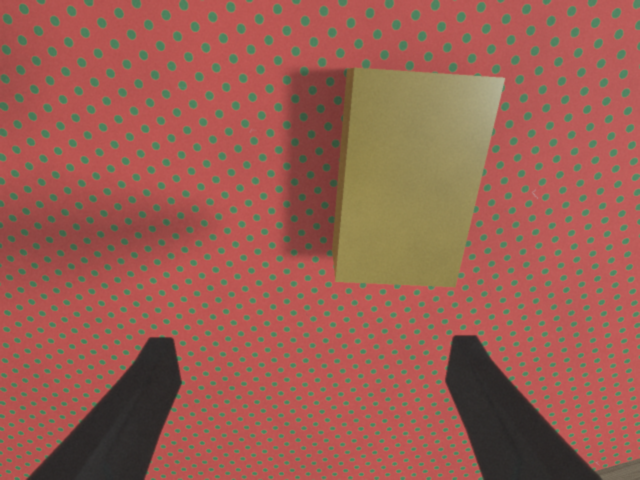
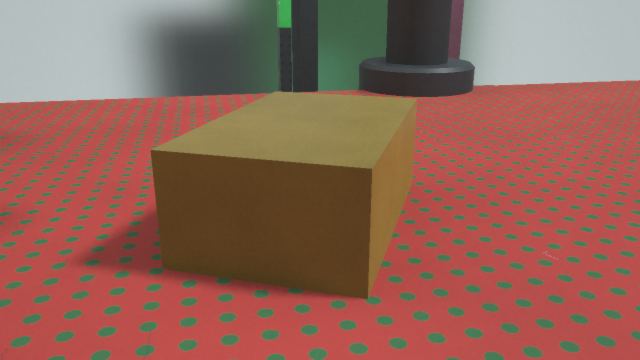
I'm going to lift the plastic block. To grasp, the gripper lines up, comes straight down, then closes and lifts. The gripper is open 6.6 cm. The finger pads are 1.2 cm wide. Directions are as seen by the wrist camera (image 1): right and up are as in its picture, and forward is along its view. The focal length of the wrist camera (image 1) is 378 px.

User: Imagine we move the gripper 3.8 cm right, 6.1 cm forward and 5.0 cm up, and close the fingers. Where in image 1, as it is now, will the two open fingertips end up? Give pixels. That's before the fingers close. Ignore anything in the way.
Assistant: [328, 189] and [489, 189]

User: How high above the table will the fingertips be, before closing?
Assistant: 3.7 cm

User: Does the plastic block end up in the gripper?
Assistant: No
